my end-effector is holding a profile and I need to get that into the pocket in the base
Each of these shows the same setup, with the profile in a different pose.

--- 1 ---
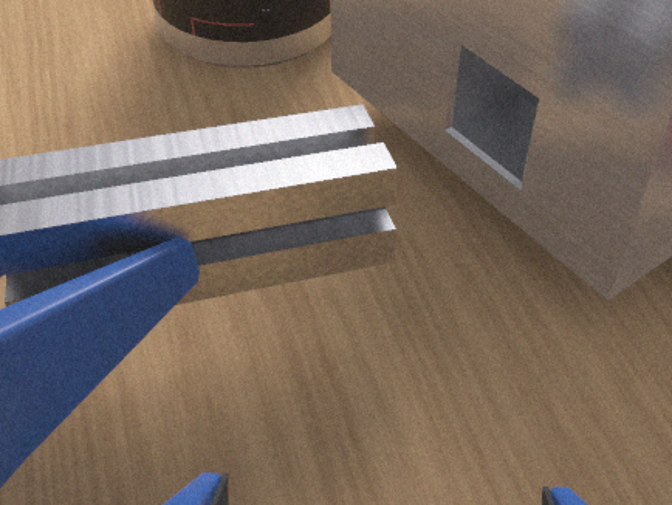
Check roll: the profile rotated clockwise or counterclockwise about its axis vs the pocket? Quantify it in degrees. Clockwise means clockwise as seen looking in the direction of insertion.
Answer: Counterclockwise, 7°
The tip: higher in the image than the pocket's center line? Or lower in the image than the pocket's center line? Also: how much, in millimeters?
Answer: Lower, 1.8 mm
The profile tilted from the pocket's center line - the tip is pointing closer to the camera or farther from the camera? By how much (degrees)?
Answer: Closer, 13°
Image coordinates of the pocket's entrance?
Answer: (487, 115)

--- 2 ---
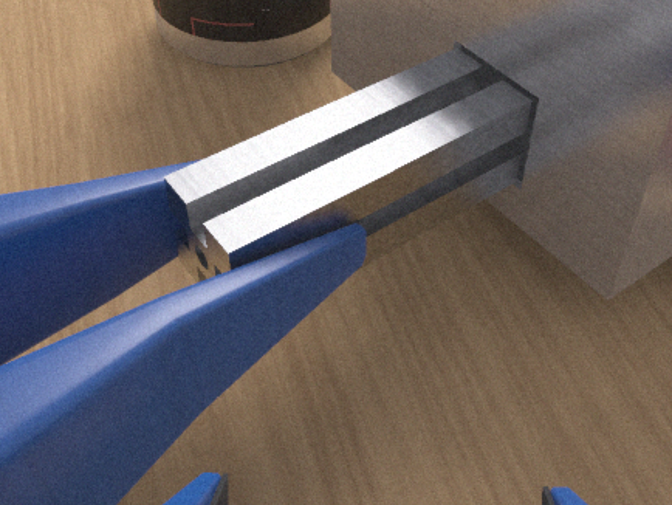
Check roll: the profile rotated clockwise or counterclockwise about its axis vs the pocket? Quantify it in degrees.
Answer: 0°
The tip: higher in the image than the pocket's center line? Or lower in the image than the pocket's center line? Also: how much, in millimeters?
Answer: Higher, 0.2 mm
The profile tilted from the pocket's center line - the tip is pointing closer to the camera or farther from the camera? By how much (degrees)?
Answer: 0°
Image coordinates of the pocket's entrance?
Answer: (487, 115)

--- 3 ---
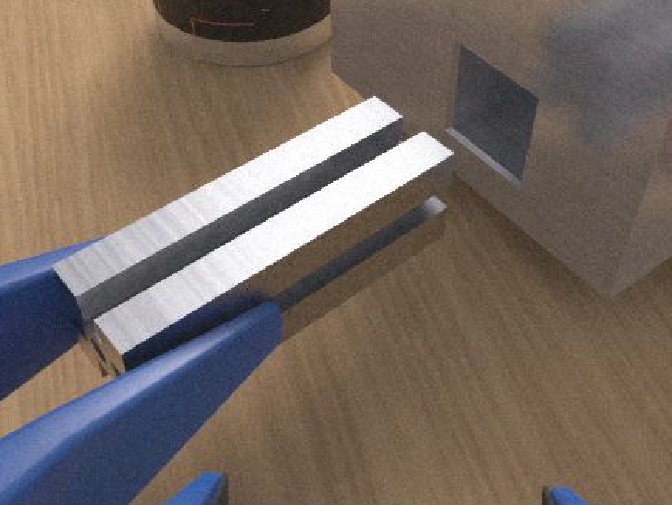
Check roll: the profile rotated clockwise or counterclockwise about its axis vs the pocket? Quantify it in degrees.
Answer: 0°
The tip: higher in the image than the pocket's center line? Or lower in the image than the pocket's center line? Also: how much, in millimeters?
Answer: Lower, 1.8 mm
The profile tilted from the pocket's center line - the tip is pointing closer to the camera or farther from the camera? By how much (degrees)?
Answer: Farther, 2°
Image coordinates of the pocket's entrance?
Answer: (487, 115)

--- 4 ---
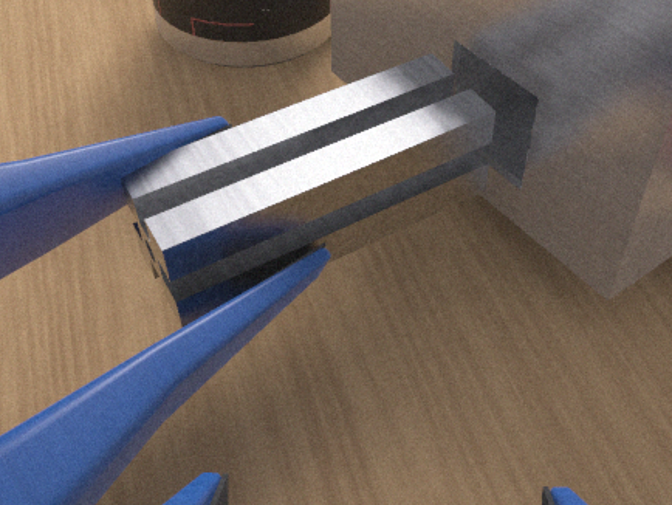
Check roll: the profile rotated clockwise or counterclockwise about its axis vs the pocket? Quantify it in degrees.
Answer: 0°
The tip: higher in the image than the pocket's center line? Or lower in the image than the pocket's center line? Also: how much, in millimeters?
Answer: Higher, 1.3 mm
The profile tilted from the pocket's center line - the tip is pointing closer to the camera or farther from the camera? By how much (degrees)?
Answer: Closer, 6°
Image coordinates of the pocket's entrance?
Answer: (487, 115)

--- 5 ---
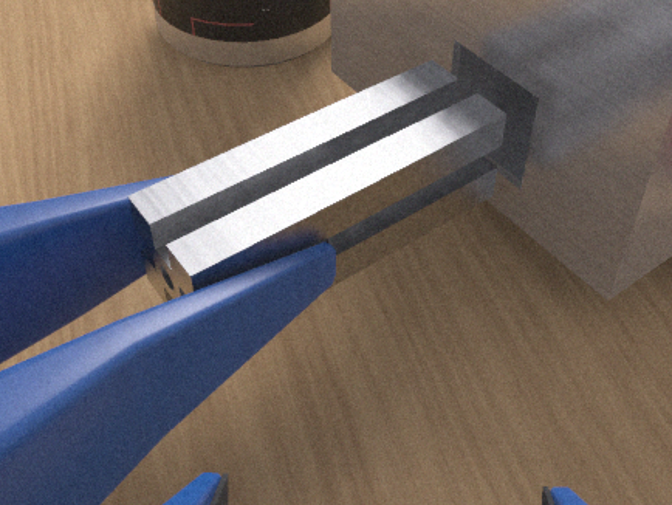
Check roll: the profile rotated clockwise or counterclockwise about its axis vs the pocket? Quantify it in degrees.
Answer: 0°
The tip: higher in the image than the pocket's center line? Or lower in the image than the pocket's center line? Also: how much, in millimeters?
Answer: 0.0 mm
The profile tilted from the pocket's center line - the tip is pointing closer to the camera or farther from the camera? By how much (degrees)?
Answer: 0°
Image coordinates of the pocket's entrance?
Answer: (487, 115)

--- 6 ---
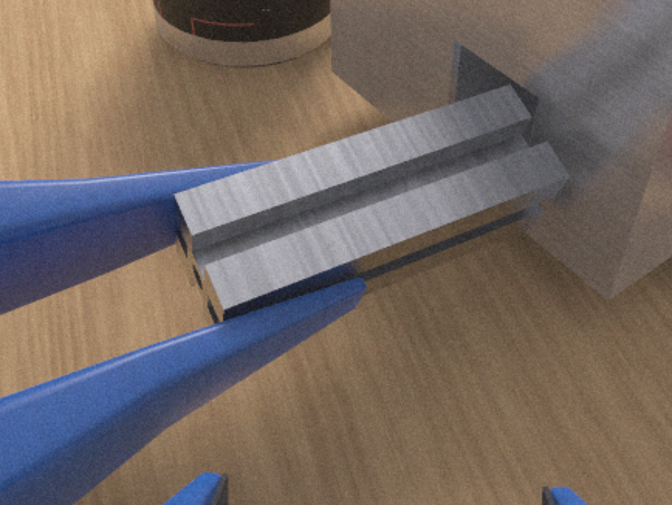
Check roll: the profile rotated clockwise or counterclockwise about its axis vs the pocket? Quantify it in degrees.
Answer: Clockwise, 19°
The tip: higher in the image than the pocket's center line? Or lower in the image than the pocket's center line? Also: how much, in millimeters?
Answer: Lower, 10.0 mm
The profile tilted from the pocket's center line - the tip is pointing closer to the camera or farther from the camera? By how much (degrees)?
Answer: Closer, 5°
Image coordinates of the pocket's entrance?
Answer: (487, 115)

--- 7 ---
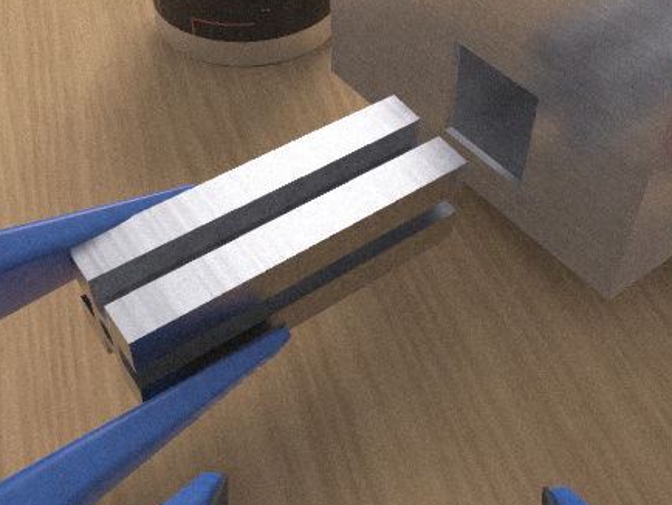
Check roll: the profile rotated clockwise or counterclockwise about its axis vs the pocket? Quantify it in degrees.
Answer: Clockwise, 5°
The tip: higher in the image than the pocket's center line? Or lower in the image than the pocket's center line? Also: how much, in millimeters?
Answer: Lower, 2.9 mm
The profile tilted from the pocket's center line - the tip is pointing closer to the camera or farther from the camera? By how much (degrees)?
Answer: 0°
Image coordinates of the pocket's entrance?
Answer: (487, 115)

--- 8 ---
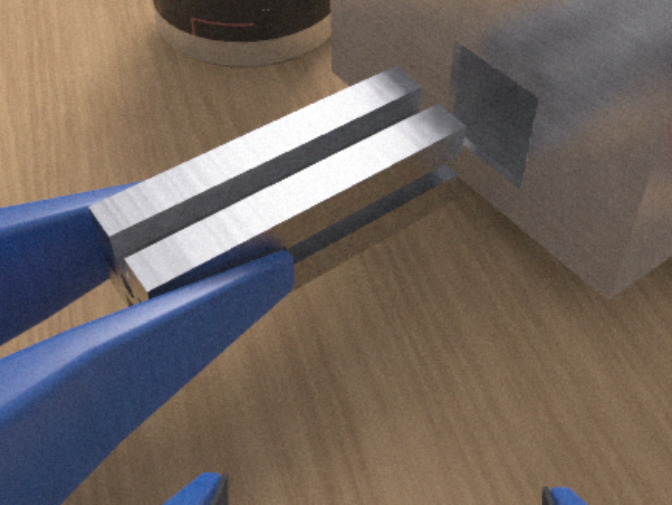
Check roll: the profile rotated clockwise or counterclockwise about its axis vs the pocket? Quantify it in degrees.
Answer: Clockwise, 4°
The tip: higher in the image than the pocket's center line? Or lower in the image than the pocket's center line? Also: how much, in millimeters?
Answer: Higher, 2.2 mm
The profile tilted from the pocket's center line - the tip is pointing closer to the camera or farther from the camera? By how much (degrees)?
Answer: Closer, 1°
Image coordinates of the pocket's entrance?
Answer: (487, 115)
